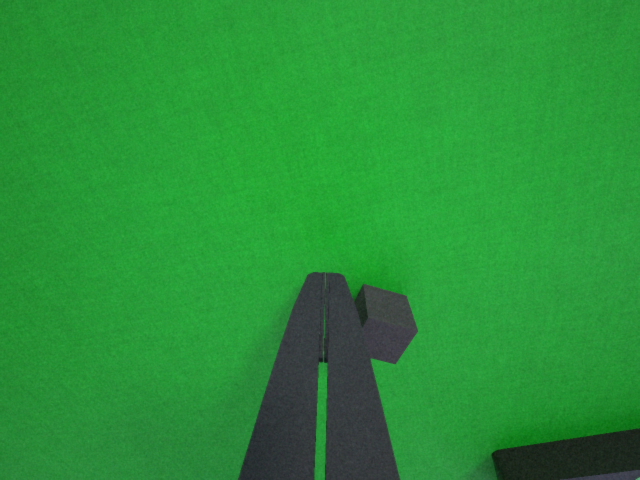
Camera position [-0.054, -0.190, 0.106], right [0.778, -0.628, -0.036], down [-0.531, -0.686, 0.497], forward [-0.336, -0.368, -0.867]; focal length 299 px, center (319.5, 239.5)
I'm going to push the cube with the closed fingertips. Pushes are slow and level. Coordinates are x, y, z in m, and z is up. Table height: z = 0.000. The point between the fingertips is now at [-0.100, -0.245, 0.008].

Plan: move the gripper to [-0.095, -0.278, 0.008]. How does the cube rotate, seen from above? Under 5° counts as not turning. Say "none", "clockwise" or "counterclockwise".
clockwise

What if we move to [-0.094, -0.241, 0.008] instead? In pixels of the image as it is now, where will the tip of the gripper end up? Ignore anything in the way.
[331, 261]
